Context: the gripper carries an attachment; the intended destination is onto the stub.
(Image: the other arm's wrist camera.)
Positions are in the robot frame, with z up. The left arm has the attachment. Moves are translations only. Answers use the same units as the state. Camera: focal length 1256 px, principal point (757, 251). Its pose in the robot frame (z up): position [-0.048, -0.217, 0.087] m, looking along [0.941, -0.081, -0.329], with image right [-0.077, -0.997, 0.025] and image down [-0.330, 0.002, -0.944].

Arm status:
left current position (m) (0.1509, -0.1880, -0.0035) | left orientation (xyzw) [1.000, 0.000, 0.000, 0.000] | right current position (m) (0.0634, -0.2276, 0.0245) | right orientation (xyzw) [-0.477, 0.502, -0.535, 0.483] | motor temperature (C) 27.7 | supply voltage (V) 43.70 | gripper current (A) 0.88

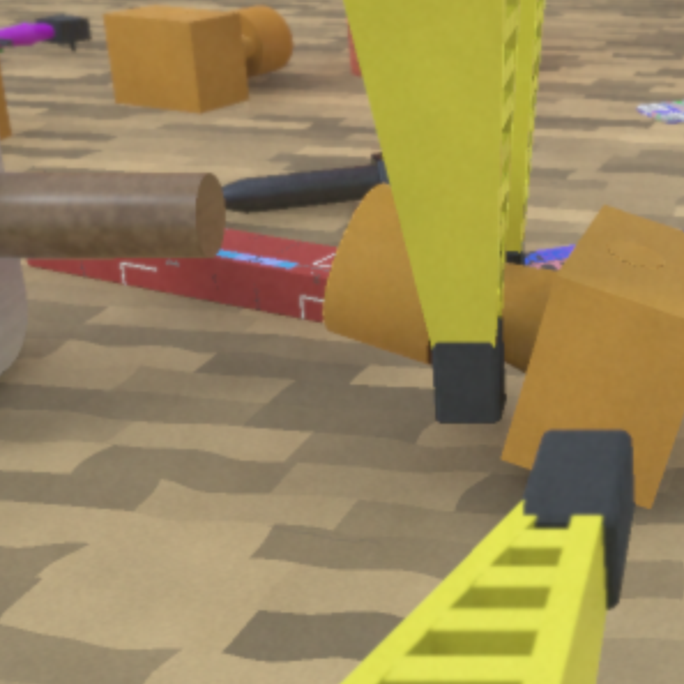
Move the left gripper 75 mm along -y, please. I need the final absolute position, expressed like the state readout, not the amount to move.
(0.1509, -0.2630, -0.0035)

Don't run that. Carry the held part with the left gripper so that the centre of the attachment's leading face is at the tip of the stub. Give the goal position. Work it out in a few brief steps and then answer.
Now at (0.1509, -0.1880, -0.0035)
Move by (0.0132, 0.0275, 0.0031)
x: 0.1509 + 0.0132 = 0.1641
y: -0.1880 + 0.0275 = -0.1605
z: -0.0035 + 0.0031 = -0.0004
Answer: (0.1641, -0.1605, -0.0004)
